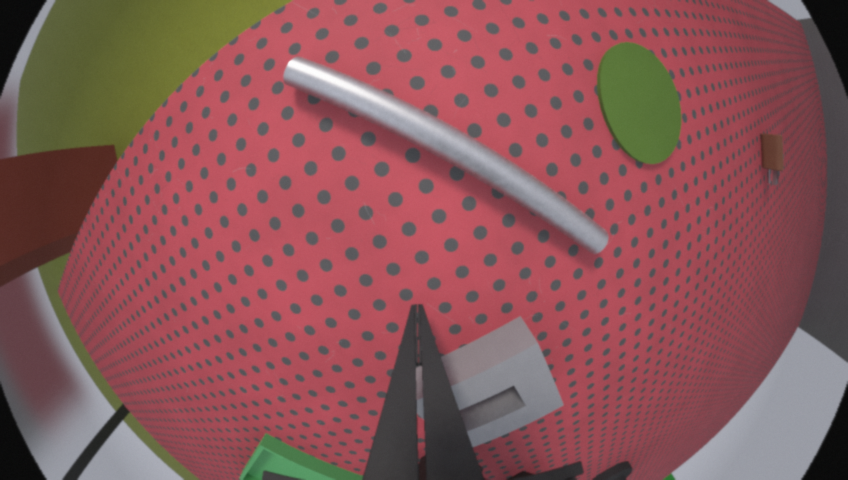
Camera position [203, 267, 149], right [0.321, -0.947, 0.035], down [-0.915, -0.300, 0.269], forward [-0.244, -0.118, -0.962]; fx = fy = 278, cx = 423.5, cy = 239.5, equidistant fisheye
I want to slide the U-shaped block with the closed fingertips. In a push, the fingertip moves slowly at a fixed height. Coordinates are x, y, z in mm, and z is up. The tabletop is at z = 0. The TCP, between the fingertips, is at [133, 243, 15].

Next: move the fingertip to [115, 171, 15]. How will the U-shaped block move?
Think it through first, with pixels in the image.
The push goes from [417, 306] to [514, 354].
In the image, it goes mostly right.
The center of mass is at [494, 390].
The push's line passes above the center of mass.
Pushing right, above the center of mass, turns it clockwise.
Answer: It slides, and turns clockwise by about 20° (seen from above).
